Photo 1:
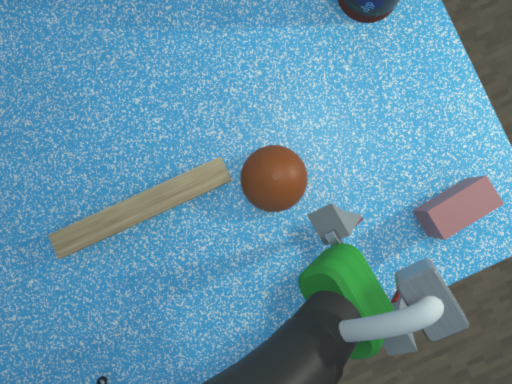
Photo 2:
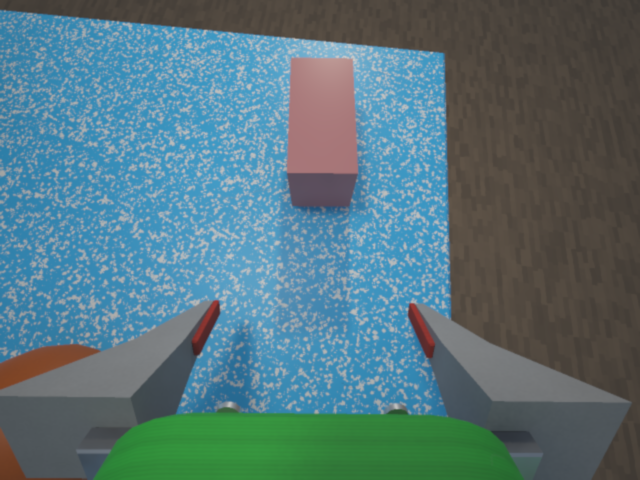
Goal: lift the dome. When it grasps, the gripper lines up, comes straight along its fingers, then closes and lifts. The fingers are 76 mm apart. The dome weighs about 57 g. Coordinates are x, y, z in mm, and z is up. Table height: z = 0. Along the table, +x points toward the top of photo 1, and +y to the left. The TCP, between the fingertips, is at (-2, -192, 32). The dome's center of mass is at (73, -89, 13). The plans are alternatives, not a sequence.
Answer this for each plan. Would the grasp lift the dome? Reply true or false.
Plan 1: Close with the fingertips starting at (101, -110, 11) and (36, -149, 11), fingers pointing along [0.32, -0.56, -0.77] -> false
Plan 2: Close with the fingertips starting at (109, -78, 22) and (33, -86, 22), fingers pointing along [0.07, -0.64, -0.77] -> false
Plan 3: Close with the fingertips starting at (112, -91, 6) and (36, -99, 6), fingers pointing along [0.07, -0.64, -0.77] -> true
